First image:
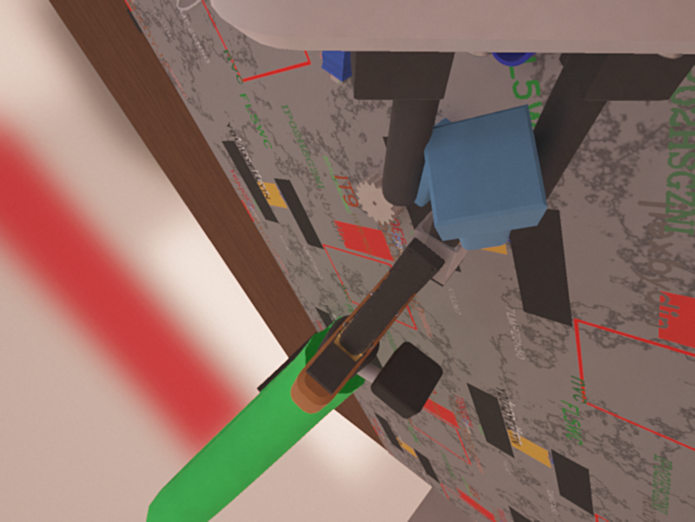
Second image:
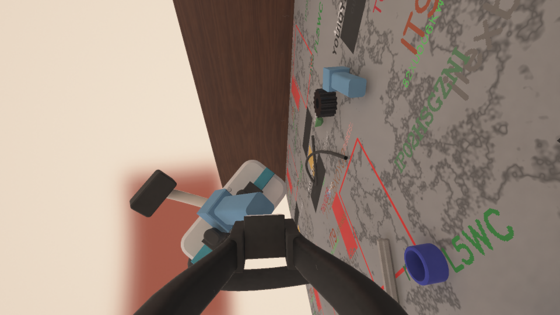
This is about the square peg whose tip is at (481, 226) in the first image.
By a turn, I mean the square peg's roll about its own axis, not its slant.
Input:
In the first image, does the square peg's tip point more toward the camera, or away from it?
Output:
Away

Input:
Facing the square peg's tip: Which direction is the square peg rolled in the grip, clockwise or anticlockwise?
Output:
Clockwise

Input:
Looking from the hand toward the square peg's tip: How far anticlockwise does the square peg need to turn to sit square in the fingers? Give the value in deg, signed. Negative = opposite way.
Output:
-5

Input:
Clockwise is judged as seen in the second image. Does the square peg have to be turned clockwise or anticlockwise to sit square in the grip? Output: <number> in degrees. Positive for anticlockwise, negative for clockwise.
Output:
5

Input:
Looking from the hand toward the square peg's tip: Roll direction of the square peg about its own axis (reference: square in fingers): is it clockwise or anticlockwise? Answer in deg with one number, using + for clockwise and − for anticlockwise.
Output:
-5
